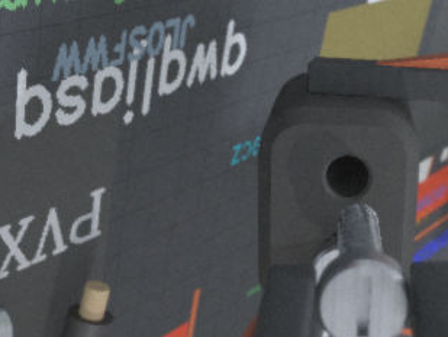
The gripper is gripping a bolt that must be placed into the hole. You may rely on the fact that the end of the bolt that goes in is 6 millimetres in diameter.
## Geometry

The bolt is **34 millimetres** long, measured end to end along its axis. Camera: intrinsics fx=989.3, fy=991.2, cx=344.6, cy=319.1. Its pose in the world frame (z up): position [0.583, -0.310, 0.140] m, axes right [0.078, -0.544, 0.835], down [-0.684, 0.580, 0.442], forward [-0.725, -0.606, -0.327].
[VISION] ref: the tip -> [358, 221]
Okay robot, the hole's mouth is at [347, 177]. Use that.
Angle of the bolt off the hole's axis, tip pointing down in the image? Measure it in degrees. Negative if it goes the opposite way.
0

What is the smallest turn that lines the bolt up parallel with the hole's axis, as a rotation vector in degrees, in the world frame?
[-1, 0, 0]

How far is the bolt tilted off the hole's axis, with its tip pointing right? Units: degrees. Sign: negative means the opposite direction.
-1

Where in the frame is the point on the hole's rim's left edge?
[325, 177]

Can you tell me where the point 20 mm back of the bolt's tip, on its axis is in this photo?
[361, 267]

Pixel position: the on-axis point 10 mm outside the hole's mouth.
[346, 193]

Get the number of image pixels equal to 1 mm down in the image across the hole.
5.7

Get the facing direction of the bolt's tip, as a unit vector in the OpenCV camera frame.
[-0.01, -0.39, 0.92]

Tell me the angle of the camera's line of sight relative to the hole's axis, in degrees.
15

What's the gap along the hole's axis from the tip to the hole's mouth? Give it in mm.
Can't tell exactly from nearly end-on: probably 18 to 36 mm. A look from the side would settle it.

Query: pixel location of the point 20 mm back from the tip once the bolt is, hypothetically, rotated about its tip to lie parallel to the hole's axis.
[358, 267]

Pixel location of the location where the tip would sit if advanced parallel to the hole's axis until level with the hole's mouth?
[357, 179]

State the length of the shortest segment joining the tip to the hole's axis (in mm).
2
